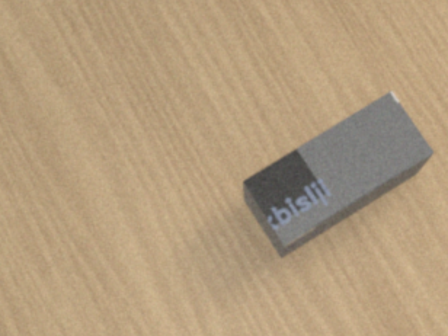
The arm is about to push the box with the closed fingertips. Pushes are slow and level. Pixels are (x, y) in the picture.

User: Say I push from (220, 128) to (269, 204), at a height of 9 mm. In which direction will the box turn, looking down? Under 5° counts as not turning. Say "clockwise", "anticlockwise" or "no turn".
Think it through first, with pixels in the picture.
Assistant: In the picture, it goes mostly down.
The center of mass is at (334, 177). Projected to the push's height, it's at (332, 181).
The push's line passes left of the center of mass.
Pushing down, left of the center of mass, turns it counterclockwise.
Answer: anticlockwise
